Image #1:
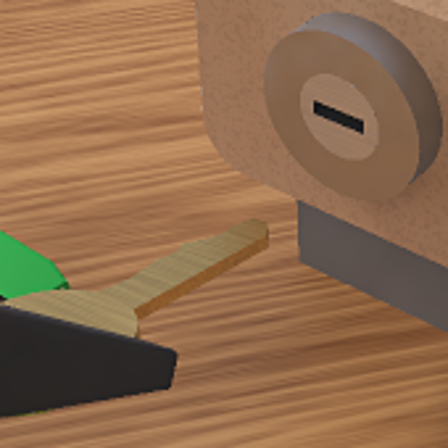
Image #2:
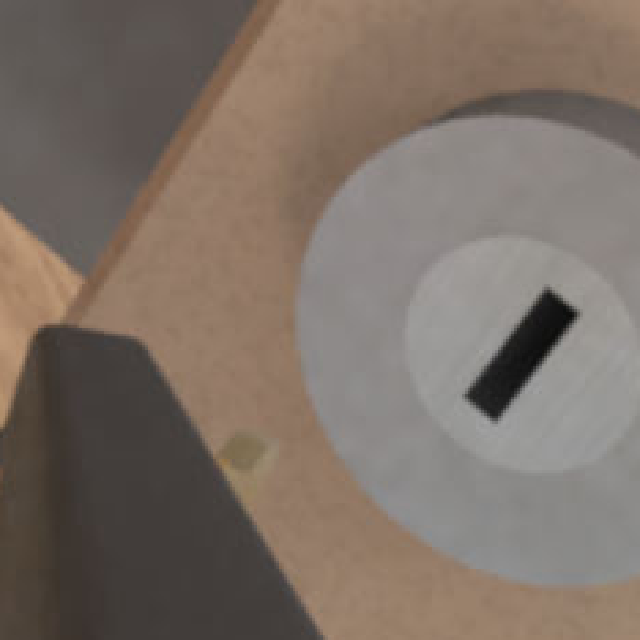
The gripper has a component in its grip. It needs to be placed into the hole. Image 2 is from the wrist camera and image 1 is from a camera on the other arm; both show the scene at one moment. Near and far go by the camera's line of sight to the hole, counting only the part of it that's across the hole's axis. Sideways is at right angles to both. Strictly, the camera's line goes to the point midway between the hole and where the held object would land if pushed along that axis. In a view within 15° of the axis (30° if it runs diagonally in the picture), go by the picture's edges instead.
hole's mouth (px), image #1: [338, 117]
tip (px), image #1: [261, 225]
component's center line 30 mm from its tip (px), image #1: [99, 315]
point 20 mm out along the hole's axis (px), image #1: [256, 182]
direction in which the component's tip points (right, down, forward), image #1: [0.68, -0.31, 0.66]
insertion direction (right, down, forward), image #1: [0.60, -0.44, 0.67]
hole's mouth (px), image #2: [521, 355]
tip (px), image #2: [257, 456]
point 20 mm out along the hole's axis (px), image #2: [372, 470]
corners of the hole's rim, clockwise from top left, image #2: [547, 285], [581, 313], [495, 424], [462, 396]
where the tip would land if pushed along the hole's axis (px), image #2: [432, 331]
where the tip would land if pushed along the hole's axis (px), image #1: [353, 150]

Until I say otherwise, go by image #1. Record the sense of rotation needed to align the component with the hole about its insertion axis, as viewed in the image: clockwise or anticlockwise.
clockwise

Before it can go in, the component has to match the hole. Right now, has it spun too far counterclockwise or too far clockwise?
counterclockwise

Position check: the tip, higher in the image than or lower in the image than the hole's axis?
lower
